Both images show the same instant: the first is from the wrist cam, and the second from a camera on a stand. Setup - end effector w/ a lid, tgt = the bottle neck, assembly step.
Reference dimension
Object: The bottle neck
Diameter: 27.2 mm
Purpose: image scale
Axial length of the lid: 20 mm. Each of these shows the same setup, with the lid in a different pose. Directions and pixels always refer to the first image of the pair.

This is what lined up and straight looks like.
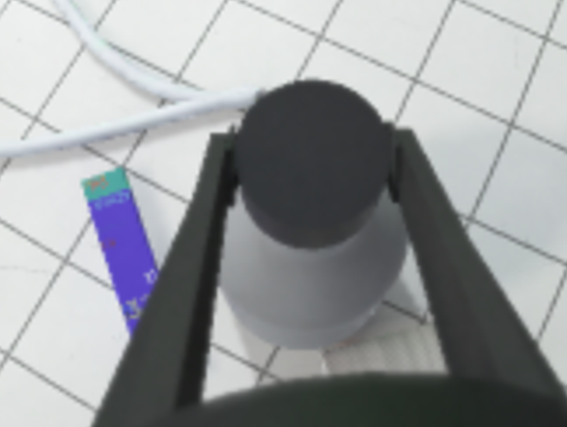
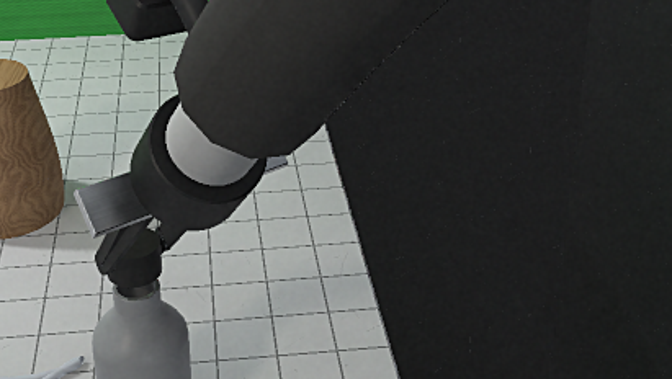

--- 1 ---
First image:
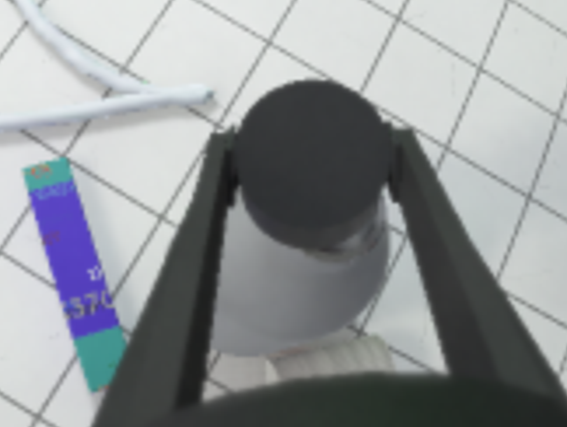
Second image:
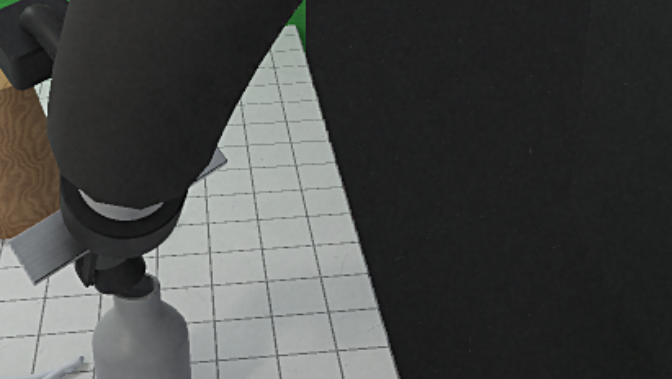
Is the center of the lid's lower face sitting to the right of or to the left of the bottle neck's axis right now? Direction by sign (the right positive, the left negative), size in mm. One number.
-7.9
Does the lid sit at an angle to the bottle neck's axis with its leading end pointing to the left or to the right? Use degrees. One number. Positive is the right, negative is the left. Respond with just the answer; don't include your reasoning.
15
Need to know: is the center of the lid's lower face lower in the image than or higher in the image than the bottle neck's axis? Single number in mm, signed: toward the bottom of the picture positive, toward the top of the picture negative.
-3.2
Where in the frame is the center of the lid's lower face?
(310, 180)
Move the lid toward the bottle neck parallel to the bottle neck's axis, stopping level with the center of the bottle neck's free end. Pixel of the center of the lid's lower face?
(298, 191)
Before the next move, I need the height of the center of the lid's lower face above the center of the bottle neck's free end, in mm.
9.7 mm
